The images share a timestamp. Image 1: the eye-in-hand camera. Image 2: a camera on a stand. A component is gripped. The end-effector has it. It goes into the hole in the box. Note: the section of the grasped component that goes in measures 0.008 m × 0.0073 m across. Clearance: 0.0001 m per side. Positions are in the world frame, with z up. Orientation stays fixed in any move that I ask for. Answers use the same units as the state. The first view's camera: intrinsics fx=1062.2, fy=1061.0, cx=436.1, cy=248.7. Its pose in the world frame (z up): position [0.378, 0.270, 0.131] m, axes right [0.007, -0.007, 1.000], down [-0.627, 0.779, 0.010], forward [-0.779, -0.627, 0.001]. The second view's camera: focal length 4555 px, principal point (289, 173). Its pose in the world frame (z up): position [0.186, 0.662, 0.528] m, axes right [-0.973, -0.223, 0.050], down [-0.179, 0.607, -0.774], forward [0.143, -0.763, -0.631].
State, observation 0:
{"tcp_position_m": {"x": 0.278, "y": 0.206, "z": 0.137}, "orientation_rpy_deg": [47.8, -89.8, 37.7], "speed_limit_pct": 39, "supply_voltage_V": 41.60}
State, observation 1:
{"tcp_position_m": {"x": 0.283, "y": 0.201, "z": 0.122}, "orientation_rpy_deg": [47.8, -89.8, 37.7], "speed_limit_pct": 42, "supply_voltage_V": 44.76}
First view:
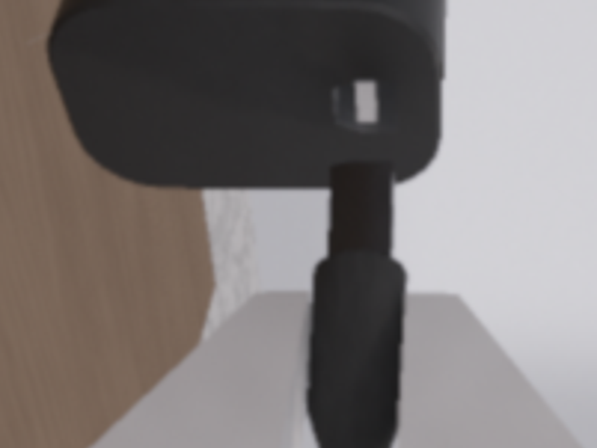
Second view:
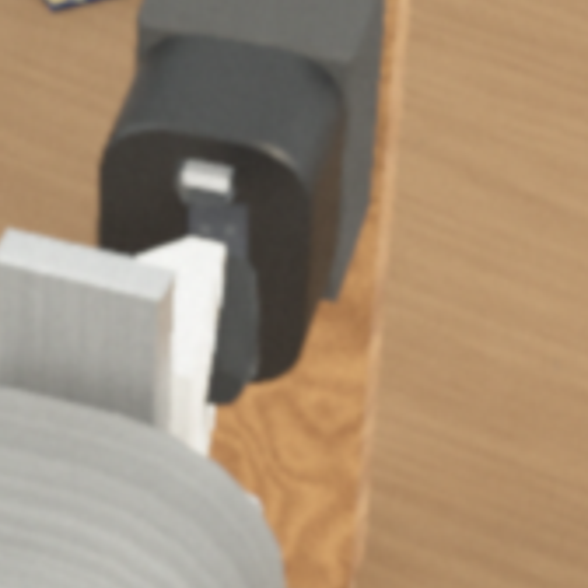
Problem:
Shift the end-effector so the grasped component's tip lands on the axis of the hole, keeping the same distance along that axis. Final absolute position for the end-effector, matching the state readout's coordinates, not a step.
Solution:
{"x": 0.287, "y": 0.201, "z": 0.122}
